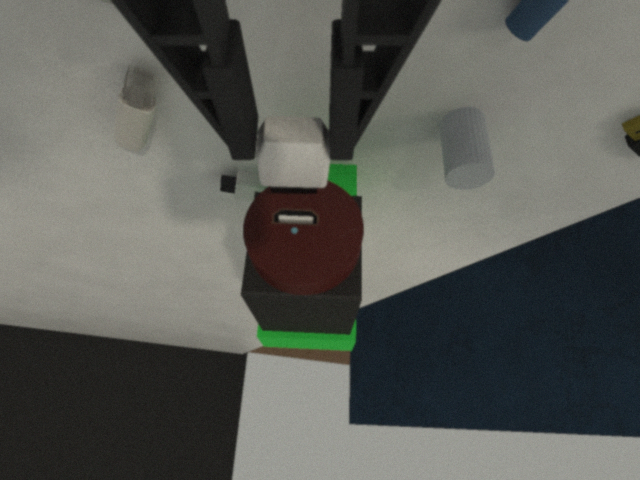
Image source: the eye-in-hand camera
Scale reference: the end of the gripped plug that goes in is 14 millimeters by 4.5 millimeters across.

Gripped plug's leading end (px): [294, 187]
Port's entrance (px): [295, 216]
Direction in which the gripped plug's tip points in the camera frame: [-0.06, 0.37, 0.93]
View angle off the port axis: 29°
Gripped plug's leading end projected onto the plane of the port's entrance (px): [296, 204]
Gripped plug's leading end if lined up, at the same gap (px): [293, 200]
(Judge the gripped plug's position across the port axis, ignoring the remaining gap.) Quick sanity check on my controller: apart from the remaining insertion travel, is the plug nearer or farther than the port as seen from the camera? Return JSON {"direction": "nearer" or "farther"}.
{"direction": "farther"}
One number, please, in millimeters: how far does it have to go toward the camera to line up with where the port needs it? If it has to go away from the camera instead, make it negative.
+4.6 mm
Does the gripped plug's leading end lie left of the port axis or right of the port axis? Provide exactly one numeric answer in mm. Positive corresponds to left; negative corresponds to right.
-0.6
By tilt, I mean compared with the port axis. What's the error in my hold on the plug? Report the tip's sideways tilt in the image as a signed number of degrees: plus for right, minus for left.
-3°
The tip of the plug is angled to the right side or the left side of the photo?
It is angled to the left side.
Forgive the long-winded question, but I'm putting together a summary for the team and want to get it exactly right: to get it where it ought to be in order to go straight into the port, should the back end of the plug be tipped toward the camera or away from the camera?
Away
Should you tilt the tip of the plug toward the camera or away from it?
toward
